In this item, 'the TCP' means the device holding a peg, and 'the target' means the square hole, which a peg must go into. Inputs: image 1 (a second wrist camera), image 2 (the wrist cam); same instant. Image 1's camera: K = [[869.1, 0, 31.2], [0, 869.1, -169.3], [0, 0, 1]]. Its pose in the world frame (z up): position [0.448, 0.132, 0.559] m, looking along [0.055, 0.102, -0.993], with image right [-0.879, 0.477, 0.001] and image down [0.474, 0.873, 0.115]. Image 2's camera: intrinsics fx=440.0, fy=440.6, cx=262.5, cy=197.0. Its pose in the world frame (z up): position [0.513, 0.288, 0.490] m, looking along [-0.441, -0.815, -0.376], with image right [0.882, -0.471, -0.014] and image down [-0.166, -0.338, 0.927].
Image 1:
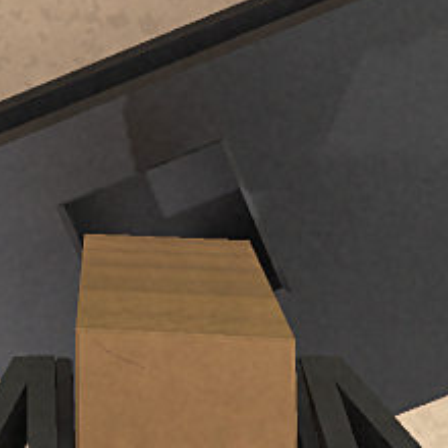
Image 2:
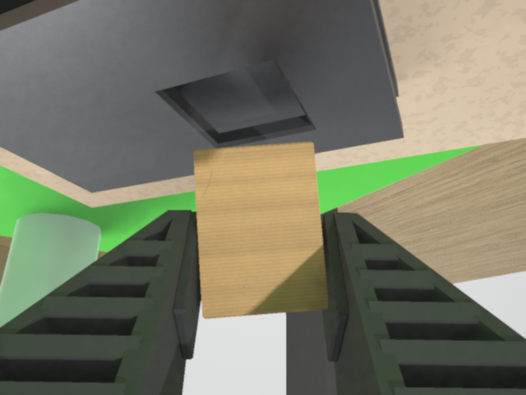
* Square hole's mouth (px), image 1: (174, 250)
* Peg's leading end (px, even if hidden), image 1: (166, 322)
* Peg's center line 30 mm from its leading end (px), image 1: (184, 444)
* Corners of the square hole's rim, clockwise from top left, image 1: (63, 208), (222, 144), (284, 291), (128, 353)
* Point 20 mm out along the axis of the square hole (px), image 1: (199, 340)
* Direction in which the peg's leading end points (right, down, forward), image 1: [0.09, 0.13, 0.99]
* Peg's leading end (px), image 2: (253, 158)
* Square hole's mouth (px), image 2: (241, 111)
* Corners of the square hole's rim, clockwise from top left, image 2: (161, 93), (272, 63), (311, 128), (218, 147)
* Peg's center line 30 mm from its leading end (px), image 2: (264, 299)
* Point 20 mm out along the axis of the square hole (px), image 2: (238, 190)
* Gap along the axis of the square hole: 13 mm
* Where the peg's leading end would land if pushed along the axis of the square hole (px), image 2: (255, 106)
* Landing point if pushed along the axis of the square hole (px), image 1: (153, 264)
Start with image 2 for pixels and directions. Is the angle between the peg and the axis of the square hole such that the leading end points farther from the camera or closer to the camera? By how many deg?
Closer, 14°
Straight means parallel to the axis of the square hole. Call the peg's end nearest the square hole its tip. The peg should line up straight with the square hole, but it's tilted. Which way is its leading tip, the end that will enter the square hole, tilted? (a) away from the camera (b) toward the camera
b
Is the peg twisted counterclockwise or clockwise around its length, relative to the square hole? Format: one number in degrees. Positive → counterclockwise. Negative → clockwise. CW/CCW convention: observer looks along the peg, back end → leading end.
-23
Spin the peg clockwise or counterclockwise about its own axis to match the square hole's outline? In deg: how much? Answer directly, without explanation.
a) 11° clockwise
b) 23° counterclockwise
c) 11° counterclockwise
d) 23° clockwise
b
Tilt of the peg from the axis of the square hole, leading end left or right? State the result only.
Left
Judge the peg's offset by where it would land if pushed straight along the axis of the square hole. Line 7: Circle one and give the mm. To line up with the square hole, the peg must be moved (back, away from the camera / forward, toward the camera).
Back, away from the camera, 2 mm
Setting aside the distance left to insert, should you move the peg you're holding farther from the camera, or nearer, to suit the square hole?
Farther
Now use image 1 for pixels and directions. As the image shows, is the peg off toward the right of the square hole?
No
